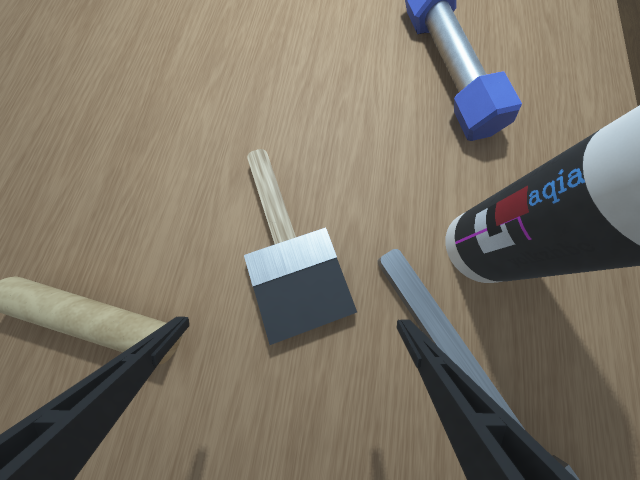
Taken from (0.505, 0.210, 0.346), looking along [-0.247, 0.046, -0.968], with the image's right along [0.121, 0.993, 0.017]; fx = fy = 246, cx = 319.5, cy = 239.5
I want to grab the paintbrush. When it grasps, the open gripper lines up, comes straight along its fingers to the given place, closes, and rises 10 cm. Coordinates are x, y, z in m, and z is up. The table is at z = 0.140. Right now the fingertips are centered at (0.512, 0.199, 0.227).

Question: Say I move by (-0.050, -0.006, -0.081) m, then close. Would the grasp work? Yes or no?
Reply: Yes

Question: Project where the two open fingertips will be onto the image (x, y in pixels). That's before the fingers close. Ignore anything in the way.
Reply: (231, 252) and (346, 254)

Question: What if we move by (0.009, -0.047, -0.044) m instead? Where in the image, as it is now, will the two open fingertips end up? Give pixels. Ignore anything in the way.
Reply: (147, 342) and (302, 343)

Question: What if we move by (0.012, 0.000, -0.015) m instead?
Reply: (204, 344) and (392, 346)
